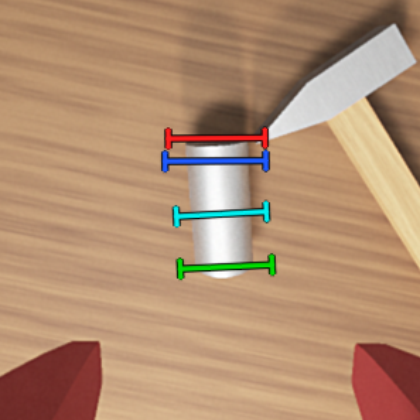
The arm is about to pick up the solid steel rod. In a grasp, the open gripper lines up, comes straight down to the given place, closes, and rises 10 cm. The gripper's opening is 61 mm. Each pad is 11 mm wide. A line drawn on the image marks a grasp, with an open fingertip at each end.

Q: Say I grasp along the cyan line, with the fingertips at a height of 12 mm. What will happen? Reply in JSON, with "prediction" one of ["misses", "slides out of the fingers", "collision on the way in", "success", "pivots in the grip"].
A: {"prediction": "success"}
